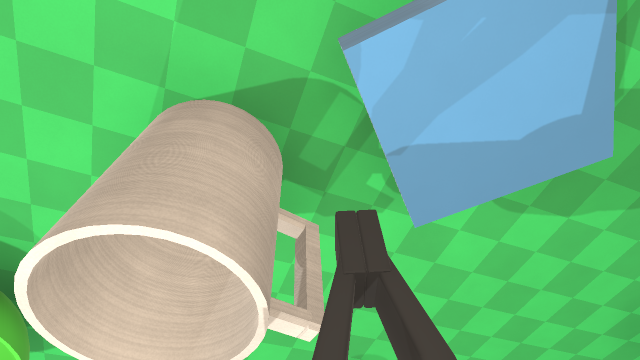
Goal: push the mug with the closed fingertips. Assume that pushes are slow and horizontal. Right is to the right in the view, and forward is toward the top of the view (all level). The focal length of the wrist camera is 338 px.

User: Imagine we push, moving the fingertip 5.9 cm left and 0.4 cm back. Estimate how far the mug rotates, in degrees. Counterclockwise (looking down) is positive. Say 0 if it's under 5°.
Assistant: 0

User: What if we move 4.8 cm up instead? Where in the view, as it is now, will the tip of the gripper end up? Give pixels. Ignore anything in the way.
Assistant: [374, 328]

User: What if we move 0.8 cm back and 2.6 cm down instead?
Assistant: [347, 208]

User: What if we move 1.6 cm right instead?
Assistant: [390, 228]

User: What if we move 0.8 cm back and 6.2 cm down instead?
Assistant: [340, 171]

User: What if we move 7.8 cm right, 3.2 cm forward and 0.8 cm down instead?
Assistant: [541, 152]

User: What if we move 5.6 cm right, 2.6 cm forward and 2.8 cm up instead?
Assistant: [538, 218]

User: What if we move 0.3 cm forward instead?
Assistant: [355, 223]

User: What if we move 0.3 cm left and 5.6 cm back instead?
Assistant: [342, 310]
